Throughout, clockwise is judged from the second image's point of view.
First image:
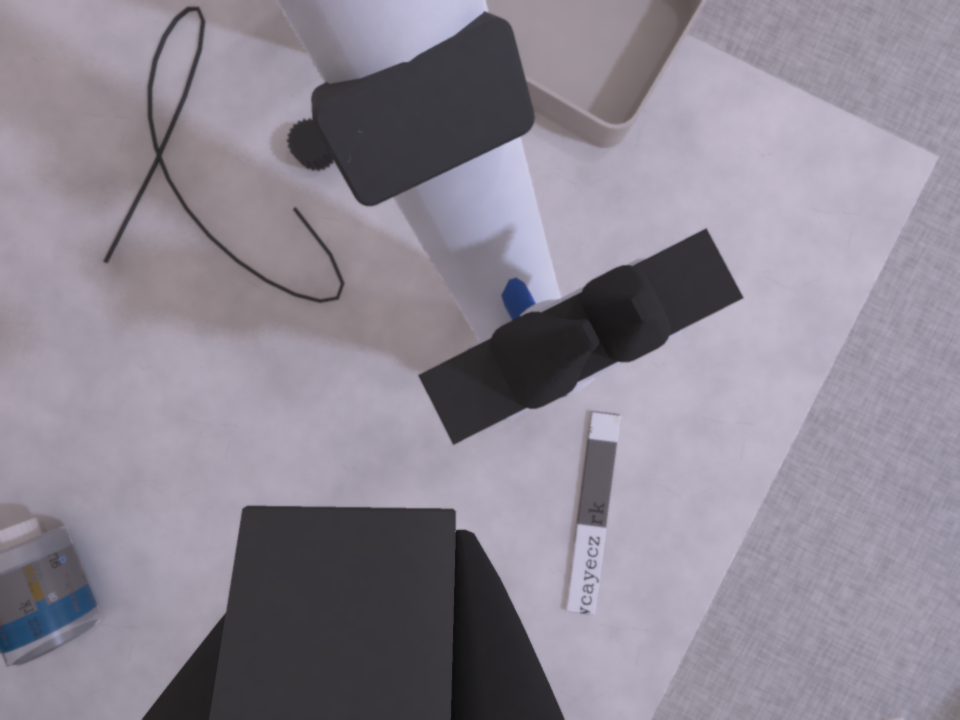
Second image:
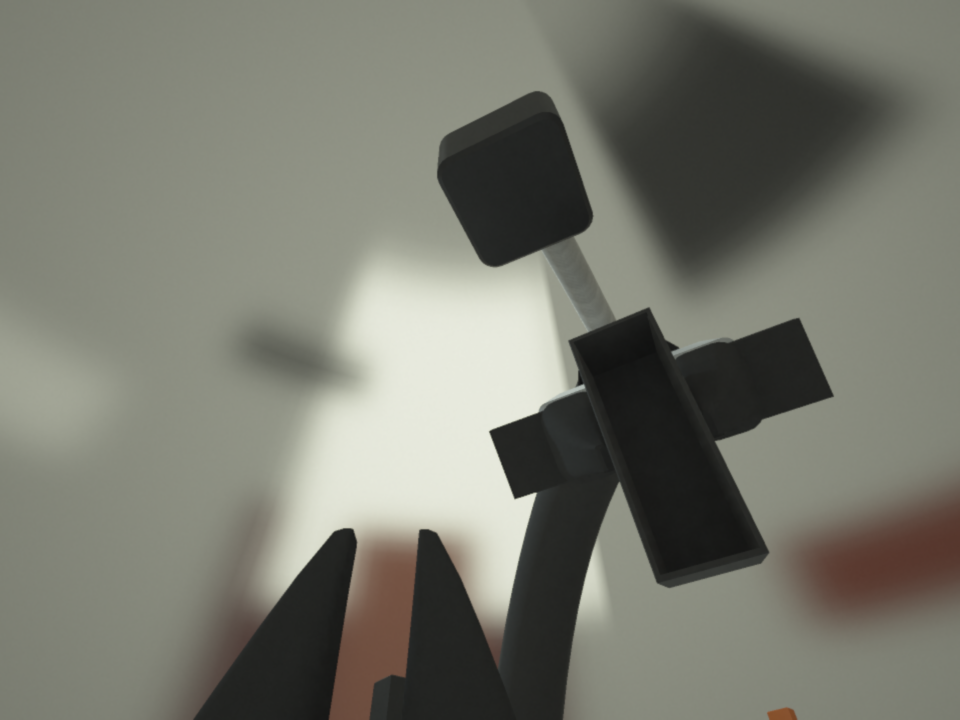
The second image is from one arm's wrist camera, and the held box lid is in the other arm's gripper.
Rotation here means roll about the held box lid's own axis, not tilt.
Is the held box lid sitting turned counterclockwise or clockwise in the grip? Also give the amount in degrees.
counterclockwise, 1°
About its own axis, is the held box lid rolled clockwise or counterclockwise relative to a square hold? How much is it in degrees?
counterclockwise, 1°
